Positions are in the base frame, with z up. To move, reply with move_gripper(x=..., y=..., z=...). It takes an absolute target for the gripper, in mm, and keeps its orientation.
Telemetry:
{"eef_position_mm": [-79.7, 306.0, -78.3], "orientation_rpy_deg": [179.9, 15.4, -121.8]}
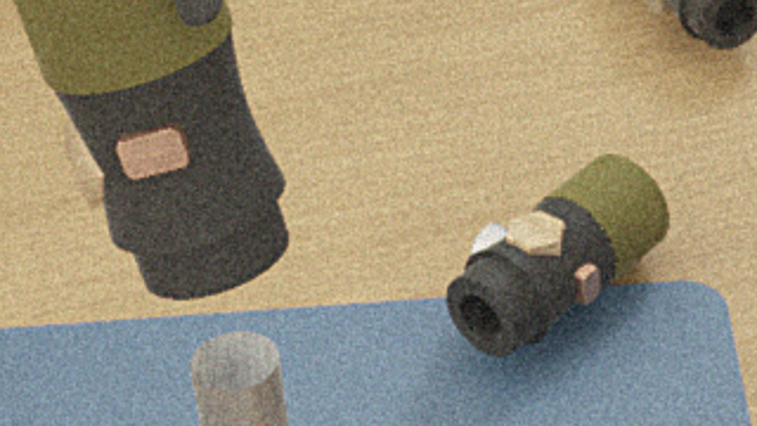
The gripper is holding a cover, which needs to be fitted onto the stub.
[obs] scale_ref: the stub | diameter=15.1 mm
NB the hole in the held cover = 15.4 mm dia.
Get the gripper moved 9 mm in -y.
move_gripper(x=-79.7, y=297.0, z=-78.3)

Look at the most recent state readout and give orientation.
[179.9, 15.4, -121.8]
